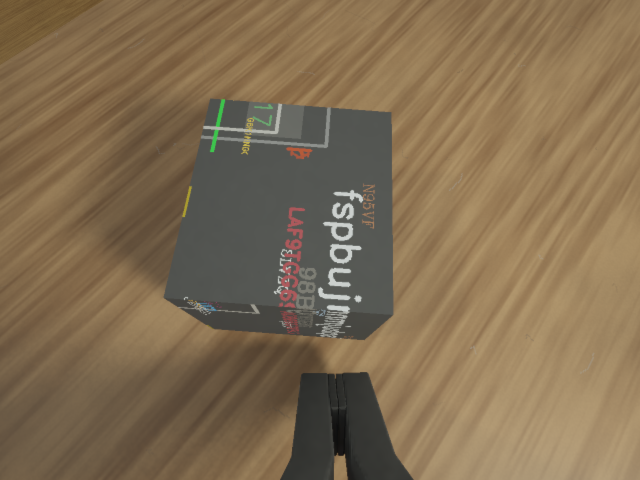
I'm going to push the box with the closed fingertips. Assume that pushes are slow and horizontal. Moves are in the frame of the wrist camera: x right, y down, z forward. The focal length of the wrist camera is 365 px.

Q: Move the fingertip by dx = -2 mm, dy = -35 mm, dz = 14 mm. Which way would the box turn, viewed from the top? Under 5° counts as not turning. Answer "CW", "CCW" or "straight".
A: CCW

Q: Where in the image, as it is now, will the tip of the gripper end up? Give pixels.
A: (326, 284)
